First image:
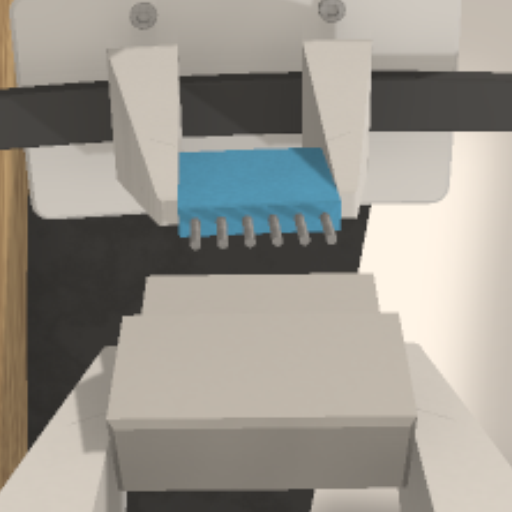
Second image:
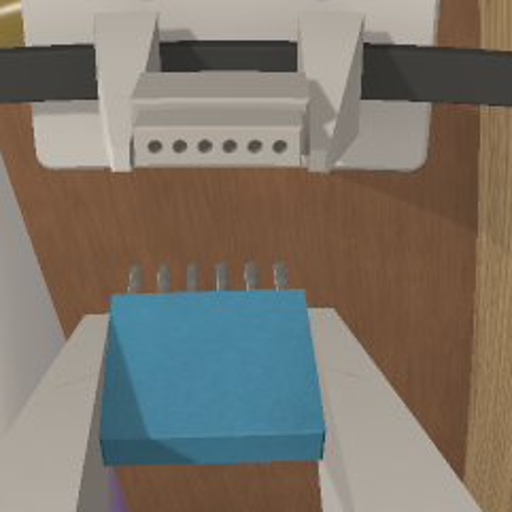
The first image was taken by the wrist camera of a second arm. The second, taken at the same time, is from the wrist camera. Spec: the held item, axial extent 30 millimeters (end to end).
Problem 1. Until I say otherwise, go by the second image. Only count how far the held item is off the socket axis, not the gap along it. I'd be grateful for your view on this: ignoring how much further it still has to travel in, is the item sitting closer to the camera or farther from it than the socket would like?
farther
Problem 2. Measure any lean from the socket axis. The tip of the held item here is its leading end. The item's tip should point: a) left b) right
b
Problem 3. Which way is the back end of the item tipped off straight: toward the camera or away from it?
The back end is tipped away from the camera.
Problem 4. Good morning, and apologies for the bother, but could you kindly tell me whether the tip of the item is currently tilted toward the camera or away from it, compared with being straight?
Toward
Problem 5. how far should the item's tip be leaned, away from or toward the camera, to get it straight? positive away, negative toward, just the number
+8°
